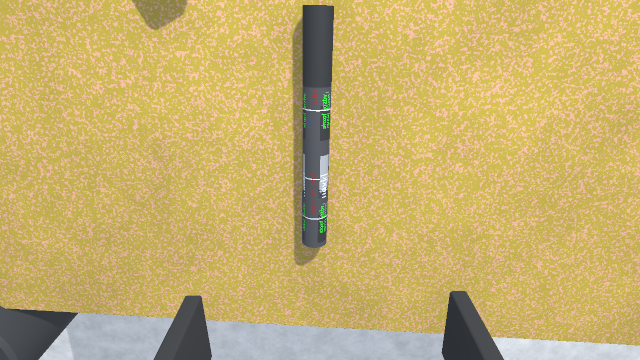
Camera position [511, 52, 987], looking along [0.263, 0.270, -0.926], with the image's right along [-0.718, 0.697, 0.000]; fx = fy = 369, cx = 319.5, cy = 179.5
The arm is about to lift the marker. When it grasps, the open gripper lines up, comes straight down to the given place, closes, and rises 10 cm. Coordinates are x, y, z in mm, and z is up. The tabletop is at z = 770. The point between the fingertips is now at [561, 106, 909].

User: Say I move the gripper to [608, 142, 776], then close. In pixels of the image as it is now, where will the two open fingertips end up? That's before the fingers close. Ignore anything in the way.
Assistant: [261, 244] and [357, 242]

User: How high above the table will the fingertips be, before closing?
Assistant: 6 mm

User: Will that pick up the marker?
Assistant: Yes.

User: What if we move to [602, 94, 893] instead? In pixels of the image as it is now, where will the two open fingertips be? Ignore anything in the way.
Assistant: [114, 337] and [307, 334]

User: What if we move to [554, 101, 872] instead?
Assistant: [239, 229] and [420, 226]
